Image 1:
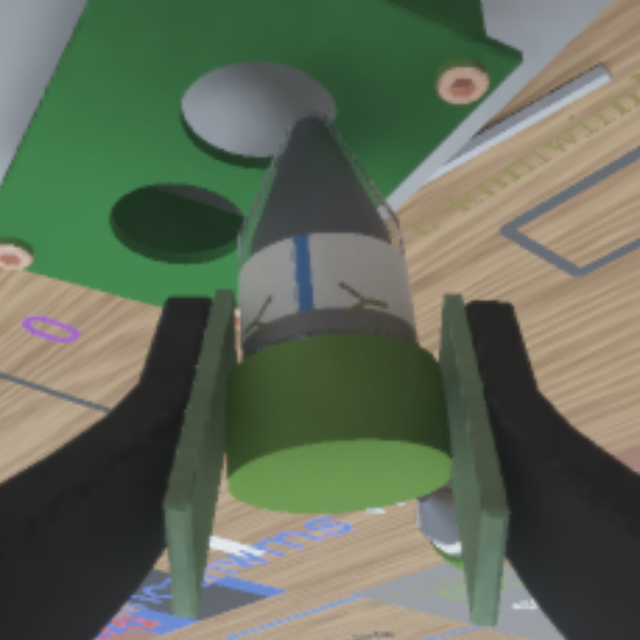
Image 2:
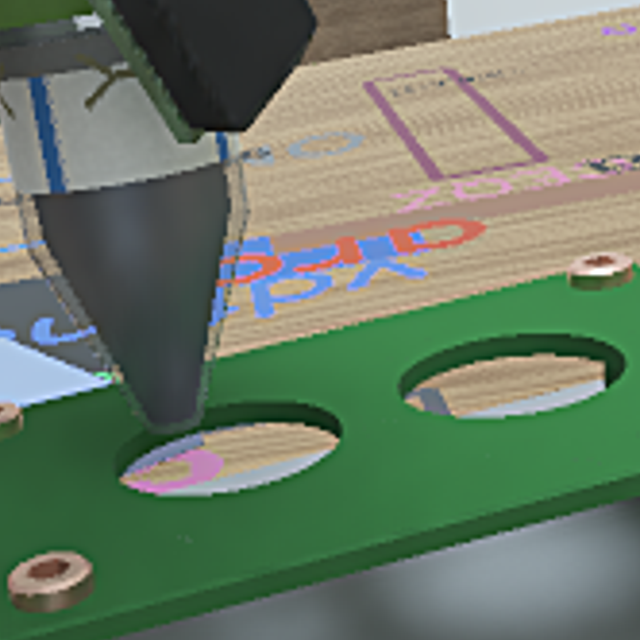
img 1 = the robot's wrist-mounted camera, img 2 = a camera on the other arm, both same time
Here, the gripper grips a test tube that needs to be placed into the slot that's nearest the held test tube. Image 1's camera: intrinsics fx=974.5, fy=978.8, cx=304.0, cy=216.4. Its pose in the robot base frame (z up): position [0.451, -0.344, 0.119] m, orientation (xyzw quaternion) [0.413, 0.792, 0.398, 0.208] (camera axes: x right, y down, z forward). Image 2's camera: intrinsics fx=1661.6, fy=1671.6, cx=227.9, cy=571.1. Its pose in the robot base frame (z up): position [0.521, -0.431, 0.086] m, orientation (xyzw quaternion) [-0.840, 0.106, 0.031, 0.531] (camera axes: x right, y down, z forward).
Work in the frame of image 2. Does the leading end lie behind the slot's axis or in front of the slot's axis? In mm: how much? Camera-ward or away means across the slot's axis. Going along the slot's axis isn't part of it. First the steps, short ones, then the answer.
Image 2: leading end at (173, 426), slot at (226, 445)
Image 1: leading end at (309, 122), slot at (258, 118)
Let g be the gap along the axis, d the offset away from image 2's camera, and s the offset to the right in image 2
s ≈ -4.4 mm
In image 2 it looks 2.6 mm out along the axis: 0.93 g + 0.37 d + 0.01 s = 2.6
In image 1 it looks 6.6 mm across the axis (right is positive): 0.82 d - 0.57 s = 6.6
Solving: g = 0.9 mm, d = 5.0 mm
Answer: 5.0 mm behind
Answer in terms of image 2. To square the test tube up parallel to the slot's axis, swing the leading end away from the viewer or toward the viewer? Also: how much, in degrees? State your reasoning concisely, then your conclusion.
Leading end at (173, 426)
30 mm back along its center line: (112, 85)
If it were straight, that would be at (108, 90)
The difference has a component of 5.7 px away from the viewer
At about 1.99 px/mm, that's 5.7 / 1.99 = 2.9 mm
Its tail end leans asin(2.9 / 30) = 6° that way, so its leading end points toward the viewer
Answer: 6 degrees away
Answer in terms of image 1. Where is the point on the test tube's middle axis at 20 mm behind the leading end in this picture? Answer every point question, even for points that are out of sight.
(321, 254)
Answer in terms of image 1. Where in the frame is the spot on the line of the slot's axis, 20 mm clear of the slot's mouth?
(254, 244)
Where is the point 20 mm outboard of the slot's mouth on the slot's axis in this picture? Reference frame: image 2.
(187, 223)
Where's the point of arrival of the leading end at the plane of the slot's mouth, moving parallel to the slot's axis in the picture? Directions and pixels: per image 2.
(175, 434)
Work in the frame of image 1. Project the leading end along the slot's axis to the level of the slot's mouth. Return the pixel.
(309, 117)
